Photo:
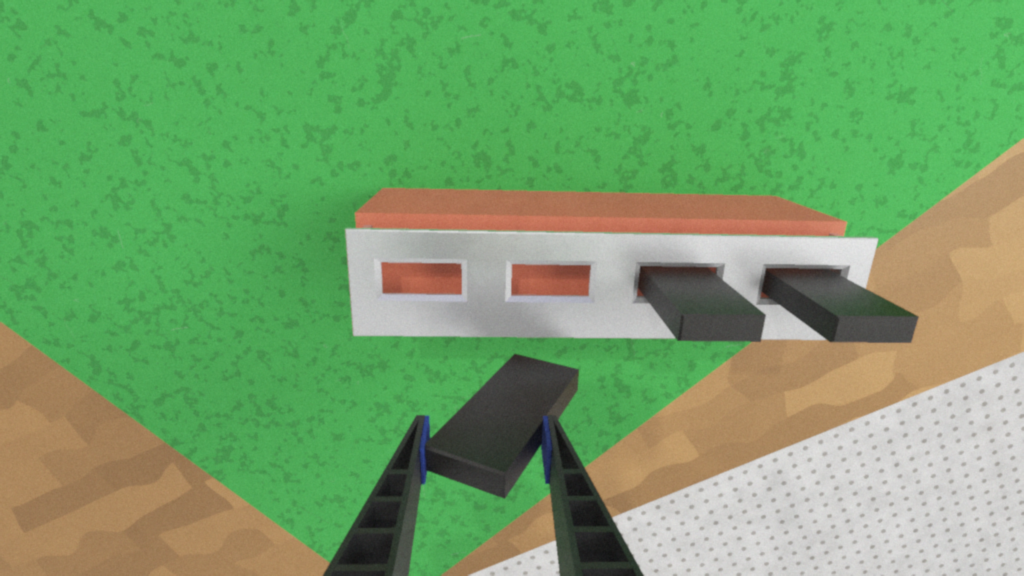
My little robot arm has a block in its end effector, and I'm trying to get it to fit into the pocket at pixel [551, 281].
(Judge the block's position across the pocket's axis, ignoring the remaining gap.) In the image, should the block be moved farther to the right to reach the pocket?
Yes
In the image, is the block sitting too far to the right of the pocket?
No
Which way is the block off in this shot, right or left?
It's off to the left.
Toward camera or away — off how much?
32 mm away from the camera.
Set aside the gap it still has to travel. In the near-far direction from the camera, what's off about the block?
It's too far from the camera.
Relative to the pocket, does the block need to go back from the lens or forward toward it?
Forward toward the lens, 32 mm.
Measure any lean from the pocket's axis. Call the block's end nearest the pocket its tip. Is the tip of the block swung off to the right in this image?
Yes.
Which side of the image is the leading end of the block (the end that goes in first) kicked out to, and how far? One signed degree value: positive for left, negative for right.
-27°
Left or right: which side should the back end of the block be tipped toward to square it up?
Right
